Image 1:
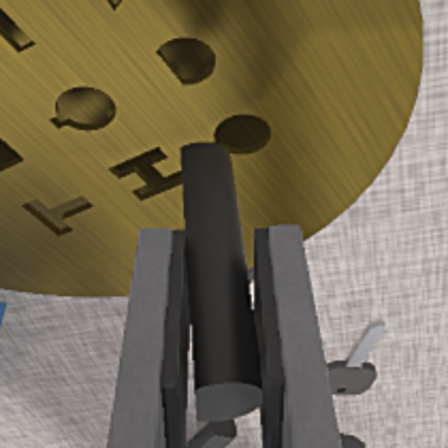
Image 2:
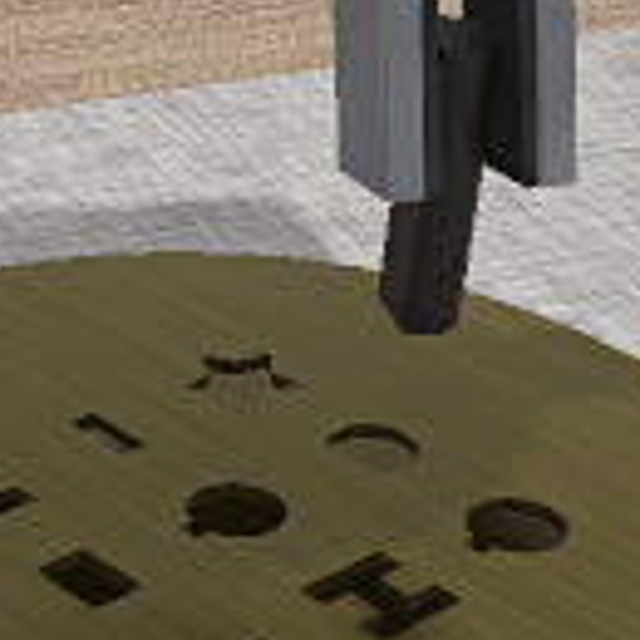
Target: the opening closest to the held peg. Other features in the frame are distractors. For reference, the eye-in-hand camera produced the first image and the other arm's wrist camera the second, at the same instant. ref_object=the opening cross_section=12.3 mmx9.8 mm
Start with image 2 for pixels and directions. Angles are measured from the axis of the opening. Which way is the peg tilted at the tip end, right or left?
Left
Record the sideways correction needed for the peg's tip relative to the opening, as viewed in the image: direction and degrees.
Right, 4.0°
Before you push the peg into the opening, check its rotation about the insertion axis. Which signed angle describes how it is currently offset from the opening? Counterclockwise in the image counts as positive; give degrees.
-28.9°
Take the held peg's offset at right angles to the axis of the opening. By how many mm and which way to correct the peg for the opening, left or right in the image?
4 mm left
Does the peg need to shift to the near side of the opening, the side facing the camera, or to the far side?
far
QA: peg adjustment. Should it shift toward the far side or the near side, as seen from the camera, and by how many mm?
Far side, 4 mm
